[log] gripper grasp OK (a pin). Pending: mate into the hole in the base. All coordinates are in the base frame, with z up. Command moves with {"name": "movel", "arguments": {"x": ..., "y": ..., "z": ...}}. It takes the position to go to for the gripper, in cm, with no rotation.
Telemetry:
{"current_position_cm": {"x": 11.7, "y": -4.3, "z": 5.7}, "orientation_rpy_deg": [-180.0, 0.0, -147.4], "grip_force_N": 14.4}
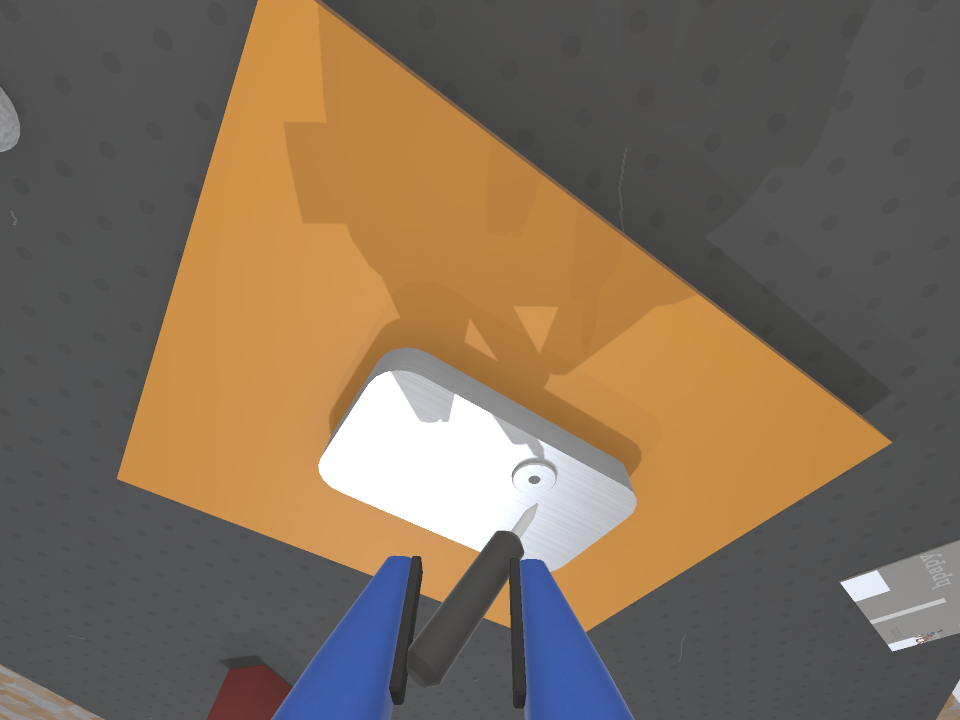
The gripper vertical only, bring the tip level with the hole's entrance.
{"name": "movel", "arguments": {"x": 11.7, "y": -4.3, "z": 4.8}}
